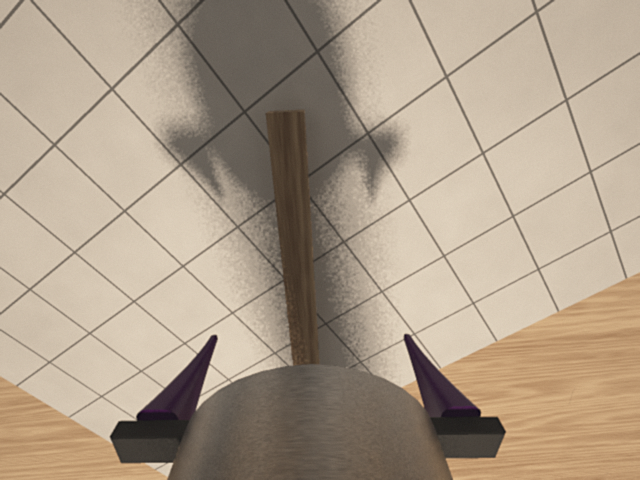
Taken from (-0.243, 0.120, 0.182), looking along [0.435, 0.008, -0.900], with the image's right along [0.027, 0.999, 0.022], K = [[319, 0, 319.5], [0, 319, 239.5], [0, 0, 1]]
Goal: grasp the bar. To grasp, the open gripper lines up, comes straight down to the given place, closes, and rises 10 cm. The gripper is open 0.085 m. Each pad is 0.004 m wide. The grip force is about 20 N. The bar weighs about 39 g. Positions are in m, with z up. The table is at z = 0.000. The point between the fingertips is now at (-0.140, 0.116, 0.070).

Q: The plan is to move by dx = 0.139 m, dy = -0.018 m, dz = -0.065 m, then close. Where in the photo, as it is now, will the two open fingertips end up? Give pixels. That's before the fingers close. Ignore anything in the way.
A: (244, 410) and (347, 409)

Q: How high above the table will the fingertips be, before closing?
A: 0.005 m

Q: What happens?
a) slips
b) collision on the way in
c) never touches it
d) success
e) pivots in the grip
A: d
